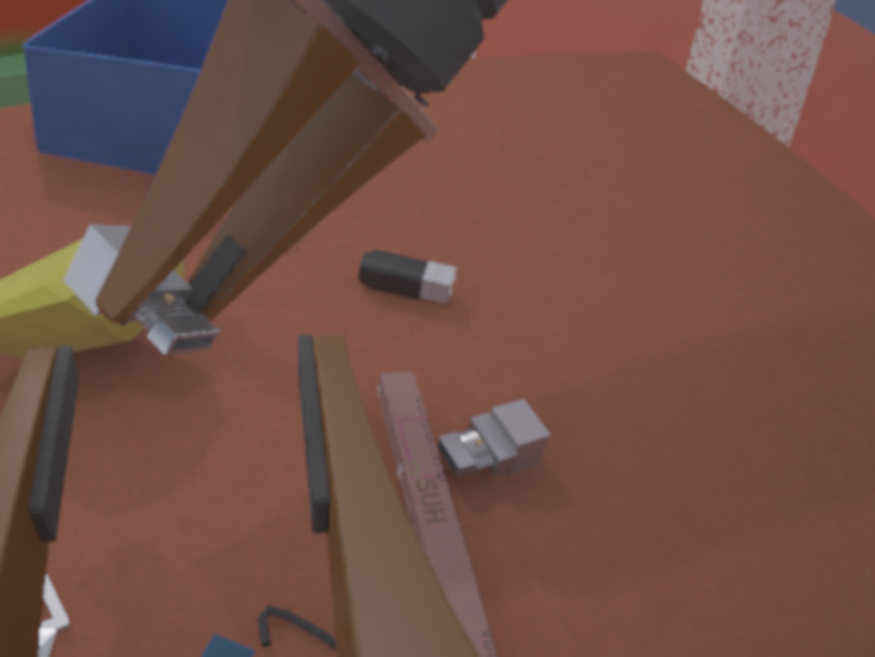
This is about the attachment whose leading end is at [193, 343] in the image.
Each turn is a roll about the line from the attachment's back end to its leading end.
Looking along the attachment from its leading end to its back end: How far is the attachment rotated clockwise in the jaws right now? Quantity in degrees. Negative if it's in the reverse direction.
-13
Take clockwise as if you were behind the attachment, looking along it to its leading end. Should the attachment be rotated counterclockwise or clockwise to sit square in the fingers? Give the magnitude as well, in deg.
13 degrees counterclockwise
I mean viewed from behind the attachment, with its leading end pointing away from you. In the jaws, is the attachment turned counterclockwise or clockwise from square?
Clockwise
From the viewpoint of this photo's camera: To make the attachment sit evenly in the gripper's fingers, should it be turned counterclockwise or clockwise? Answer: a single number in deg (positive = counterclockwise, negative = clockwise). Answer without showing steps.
-13
